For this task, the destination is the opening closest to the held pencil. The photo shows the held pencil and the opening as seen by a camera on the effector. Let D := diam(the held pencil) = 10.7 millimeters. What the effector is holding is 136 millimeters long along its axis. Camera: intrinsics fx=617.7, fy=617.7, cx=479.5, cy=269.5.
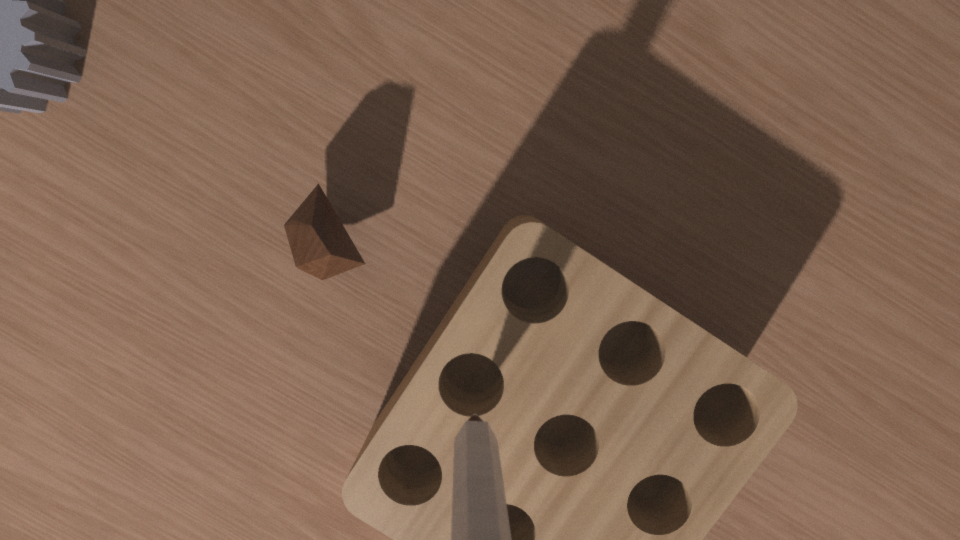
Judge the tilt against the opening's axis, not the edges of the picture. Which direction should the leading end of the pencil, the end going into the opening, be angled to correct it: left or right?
right

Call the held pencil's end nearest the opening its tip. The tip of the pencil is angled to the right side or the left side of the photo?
It is angled to the left side.

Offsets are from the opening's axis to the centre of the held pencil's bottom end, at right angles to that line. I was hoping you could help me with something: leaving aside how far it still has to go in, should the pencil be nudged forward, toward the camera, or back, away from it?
forward

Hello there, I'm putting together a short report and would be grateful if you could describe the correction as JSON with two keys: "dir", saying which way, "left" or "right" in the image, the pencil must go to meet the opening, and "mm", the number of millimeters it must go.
{"dir": "left", "mm": 1.7}

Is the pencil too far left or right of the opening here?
right
